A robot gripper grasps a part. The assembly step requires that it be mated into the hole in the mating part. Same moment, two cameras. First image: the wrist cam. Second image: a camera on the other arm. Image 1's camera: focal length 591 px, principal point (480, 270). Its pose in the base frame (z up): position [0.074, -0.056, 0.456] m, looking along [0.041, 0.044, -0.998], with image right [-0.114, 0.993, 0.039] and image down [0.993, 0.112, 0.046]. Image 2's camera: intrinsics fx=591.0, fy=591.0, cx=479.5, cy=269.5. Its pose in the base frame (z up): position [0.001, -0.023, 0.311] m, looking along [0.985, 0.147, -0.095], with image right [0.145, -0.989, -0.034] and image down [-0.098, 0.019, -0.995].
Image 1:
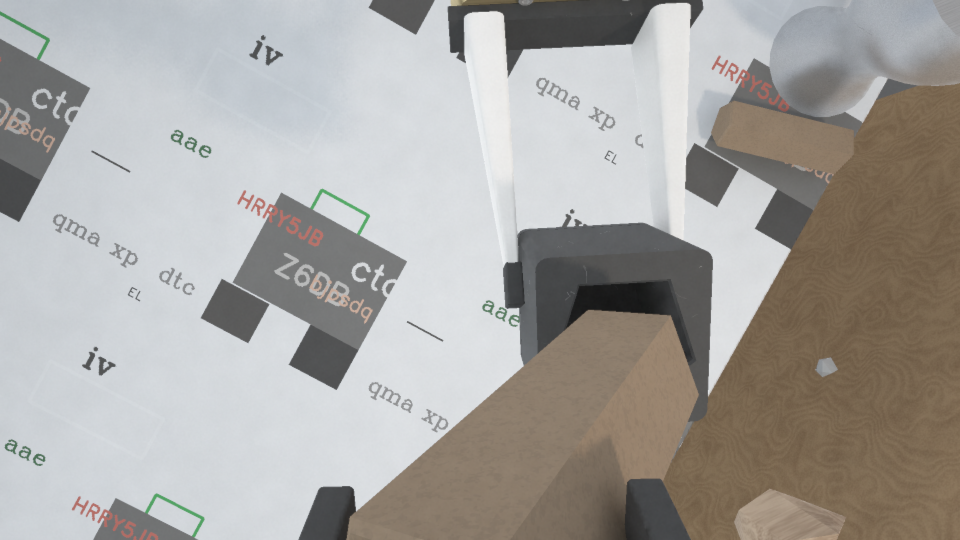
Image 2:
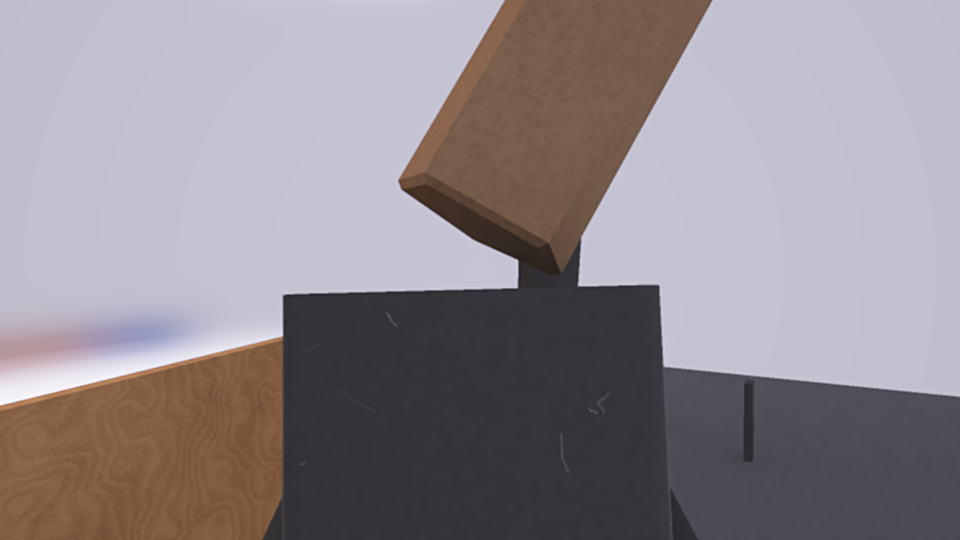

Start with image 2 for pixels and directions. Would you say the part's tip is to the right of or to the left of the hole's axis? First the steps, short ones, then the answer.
Tip at (477, 228), hole at (471, 296)
Gap along the axis ≈ 11.3 mm
Pushed straight in, it lands at (479, 296)
Its miss has a component of 8.2 px to the right
Scale that way ≈ 6.09 px/mm
Offset = 8.2 / 6.09 = 1.3 mm
Answer: right

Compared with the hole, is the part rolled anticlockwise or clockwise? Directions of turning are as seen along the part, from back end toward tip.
anticlockwise

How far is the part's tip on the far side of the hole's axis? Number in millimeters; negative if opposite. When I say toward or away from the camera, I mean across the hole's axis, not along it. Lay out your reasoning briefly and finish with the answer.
Image 2: tip at (477, 228), hole at (471, 296)
Image 1: tip at (630, 364), hole at (624, 342)
Let g be the gap along the axis, d the offset away from image 2's camera, and s the offset to the right in image 2
s ≈ 1.3 mm
In image 2 it looks 11.2 mm out along the axis: 1.0 g - 0.03 d = 11.2
In image 1 it looks 5.3 mm out along the axis: 0.42 g + 0.72 d - 0.55 s = 5.3
Solving: g = 11.3 mm, d = 1.8 mm
Answer: 1.8

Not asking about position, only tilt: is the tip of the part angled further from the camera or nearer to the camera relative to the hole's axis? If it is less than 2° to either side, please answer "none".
none

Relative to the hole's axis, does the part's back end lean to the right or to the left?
right

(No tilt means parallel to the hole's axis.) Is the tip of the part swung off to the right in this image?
No.

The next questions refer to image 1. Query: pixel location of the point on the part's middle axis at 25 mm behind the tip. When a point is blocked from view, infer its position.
(600, 405)

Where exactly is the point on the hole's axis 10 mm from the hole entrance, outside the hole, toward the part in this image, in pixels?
(634, 355)

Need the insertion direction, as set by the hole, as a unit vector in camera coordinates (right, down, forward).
[-0.04, -0.22, 0.98]

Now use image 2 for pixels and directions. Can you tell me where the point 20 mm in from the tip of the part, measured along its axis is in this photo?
(535, 127)

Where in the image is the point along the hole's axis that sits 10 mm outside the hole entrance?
(469, 235)

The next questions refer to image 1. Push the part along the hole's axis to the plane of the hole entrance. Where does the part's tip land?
(619, 348)

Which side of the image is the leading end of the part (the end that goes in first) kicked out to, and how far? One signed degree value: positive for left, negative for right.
-31°

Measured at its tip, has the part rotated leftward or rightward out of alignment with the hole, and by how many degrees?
Rightward, 31°
